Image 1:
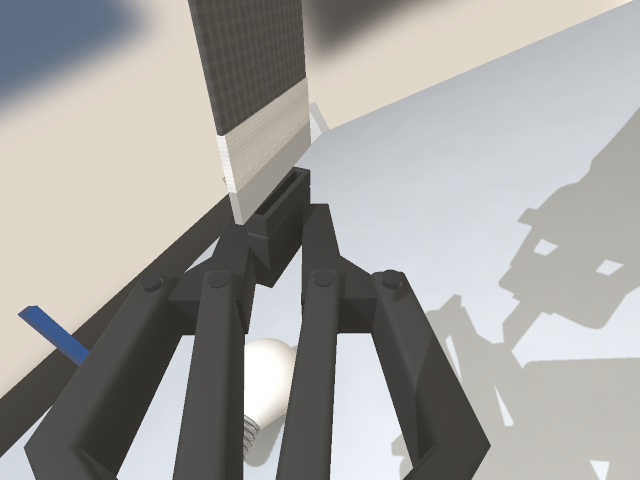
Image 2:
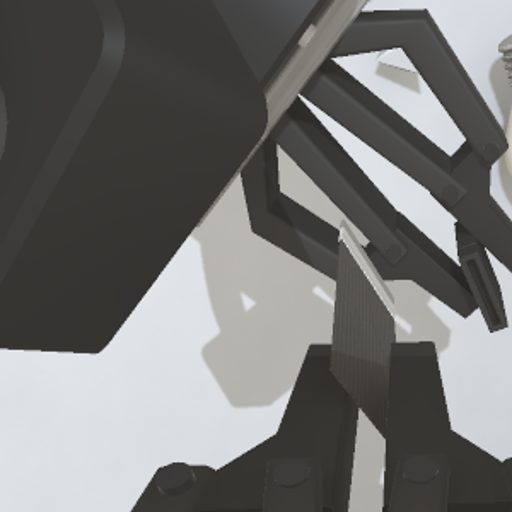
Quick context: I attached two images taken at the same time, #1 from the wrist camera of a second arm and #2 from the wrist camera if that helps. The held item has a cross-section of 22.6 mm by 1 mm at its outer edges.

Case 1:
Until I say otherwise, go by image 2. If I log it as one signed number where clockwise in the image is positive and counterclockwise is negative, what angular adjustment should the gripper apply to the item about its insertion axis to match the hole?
3°
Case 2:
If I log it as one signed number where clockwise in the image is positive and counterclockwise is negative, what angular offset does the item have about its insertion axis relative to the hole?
-3°
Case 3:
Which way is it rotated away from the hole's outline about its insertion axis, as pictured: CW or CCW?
CCW
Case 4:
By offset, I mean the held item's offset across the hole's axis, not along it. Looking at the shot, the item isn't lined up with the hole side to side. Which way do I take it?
Right
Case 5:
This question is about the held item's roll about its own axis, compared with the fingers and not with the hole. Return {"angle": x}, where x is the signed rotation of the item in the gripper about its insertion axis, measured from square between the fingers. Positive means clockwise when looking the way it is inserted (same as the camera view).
{"angle": -26}
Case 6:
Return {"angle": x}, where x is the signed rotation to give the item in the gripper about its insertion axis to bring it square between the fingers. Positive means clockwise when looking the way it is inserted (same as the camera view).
{"angle": 26}
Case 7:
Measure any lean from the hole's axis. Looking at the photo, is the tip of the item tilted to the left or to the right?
To the left.
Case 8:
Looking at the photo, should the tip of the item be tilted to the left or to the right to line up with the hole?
To the right.
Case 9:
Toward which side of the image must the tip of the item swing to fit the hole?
Right
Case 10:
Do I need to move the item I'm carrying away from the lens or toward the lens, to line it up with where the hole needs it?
I need to move it away from the lens.
